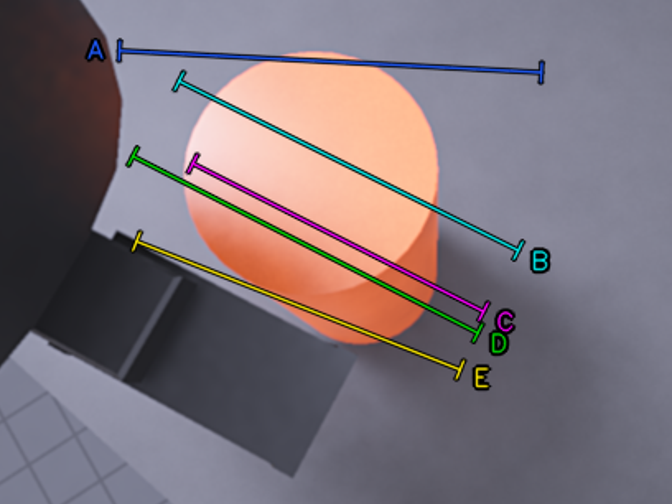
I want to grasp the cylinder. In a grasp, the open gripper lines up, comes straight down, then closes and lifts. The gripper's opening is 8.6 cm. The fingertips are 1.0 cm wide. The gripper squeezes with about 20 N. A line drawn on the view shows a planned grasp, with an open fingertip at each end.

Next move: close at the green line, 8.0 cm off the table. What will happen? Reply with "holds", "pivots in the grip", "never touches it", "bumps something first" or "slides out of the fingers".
holds
